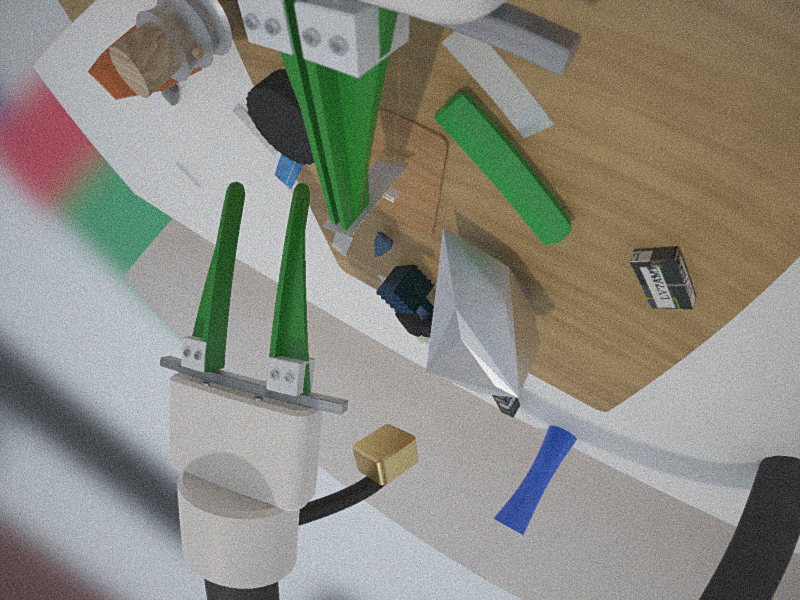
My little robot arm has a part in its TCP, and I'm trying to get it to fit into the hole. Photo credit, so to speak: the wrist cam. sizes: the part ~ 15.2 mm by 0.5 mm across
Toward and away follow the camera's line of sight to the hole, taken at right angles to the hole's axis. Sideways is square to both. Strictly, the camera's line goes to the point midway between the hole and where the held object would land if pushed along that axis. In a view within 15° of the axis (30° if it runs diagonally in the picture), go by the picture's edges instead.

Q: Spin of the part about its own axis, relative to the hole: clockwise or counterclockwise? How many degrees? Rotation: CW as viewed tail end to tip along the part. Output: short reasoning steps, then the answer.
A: Across its tip, its midline runs from (382, 155) to (409, 162)
Matched to the hole, that would run from (382, 152) to (409, 165)
So it's rolled about 14° counterclockwise
Answer: 14 deg counterclockwise

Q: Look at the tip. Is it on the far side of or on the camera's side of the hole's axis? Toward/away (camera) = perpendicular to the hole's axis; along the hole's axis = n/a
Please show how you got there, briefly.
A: Tip at (395, 158), hole at (378, 192)
Gap along the axis ≈ 2.8 mm
Pushed straight in, it lands at (399, 155)
Its miss has a component of 40.9 px towards the camera
Scale that way ≈ 1.02 px/mm
Offset = 40.9 / 1.02 = 40.1 mm
Answer: Camera's side

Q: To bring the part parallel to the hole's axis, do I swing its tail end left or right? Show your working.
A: Tip at (395, 158)
30 mm back along its center line: (358, 204)
If it were straight, that would be at (355, 202)
The difference has a component of 2.9 px right
At about 2.32 px/mm, that's 2.9 / 2.32 = 1.2 mm
Its tail end leans asin(1.2 / 30) = 2° that way, so its tip points left
Answer: Left

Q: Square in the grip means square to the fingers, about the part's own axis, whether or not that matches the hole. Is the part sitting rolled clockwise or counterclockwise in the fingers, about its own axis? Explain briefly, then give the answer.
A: Across its tip, its midline runs from (382, 155) to (409, 162)
Square in the fingers, that would run from (382, 152) to (409, 165)
So it's rolled about 14° counterclockwise
Answer: Counterclockwise

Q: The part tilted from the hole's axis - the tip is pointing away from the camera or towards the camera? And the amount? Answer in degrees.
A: 0 deg

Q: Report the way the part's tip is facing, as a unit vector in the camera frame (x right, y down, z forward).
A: [0.53, -0.79, 0.30]

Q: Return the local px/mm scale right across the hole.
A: 1.8

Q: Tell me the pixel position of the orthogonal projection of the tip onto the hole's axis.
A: (375, 195)

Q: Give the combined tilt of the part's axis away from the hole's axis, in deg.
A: 2

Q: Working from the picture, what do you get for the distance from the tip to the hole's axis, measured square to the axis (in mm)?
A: 40.5
